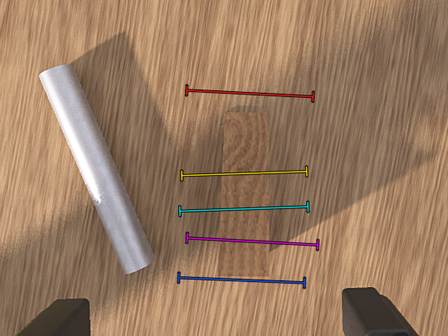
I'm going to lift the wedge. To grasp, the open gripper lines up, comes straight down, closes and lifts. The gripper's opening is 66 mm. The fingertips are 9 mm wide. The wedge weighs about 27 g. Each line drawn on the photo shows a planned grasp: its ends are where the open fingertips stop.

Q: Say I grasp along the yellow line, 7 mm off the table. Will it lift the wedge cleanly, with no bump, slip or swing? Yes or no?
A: Yes
